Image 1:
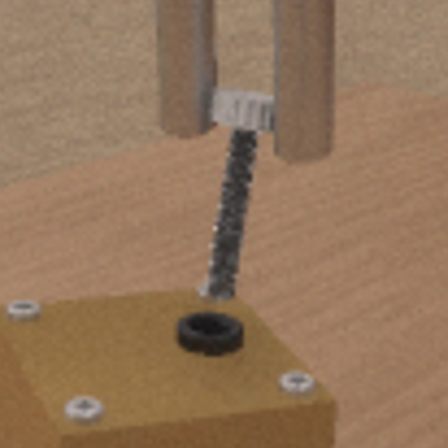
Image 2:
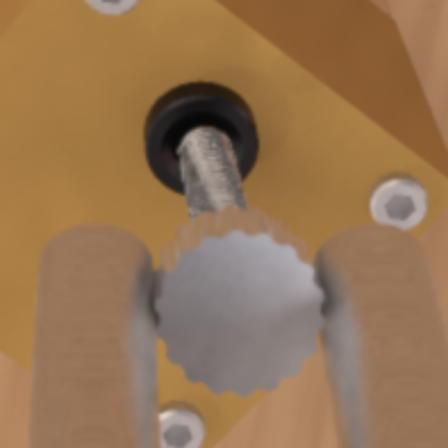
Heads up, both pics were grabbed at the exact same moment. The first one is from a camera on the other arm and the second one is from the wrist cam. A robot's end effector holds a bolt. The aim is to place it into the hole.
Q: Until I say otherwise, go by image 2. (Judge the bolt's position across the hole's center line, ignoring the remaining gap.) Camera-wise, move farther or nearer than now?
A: Farther

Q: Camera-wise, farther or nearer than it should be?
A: Nearer

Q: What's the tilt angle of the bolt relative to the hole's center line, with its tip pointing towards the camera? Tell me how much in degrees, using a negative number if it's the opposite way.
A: -10.6

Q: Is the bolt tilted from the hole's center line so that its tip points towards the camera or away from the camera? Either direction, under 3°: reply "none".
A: away

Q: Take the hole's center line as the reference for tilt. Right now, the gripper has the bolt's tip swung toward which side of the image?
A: Left
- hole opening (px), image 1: [210, 324]
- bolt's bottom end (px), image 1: [218, 296]
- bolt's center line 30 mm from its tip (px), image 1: [243, 141]
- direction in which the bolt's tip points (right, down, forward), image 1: [-0.15, 0.98, 0.15]
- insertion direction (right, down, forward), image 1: [-0.06, 0.95, 0.31]
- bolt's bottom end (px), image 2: [206, 152]
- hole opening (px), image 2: [202, 148]
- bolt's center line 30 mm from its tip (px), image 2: [230, 269]
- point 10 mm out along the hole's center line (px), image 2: [208, 198]
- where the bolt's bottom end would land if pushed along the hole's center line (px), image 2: [203, 129]
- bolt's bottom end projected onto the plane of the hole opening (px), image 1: [217, 320]

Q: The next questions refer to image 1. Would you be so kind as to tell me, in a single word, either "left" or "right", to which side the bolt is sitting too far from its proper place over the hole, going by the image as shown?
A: right

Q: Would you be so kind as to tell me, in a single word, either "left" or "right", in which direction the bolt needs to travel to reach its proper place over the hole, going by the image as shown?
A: left
